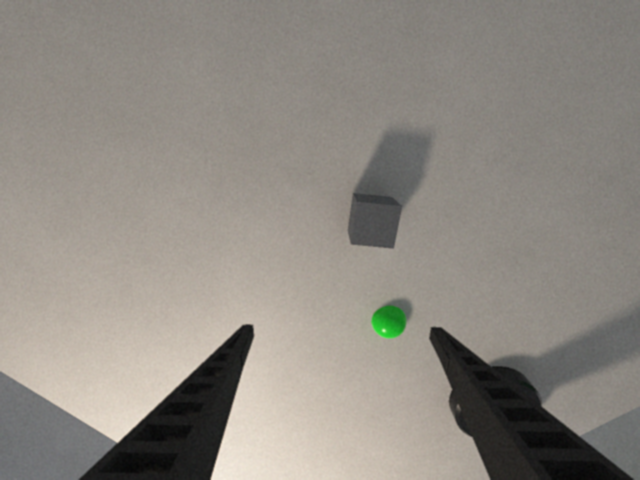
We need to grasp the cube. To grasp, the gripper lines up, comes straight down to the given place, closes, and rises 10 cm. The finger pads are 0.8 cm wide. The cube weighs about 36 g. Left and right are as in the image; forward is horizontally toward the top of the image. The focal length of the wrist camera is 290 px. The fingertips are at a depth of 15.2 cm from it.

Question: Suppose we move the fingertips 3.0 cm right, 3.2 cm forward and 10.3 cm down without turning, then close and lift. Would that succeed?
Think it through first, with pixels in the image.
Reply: Open fingertips: [316, 217] and [428, 218]
Their height above the table: 1.7 cm
Way in: clear.
The fingers overlap it by 1.7 cm from their tips.
Width at the pads: 3.4 cm
Once gripped, the pads press on it about 5° from head-on.
Weight: about 36 g
Center of mass: [372, 219], 0.1 cm horizontally from the middle of where it's gripped
The pads can hold that.
Answer: Yes
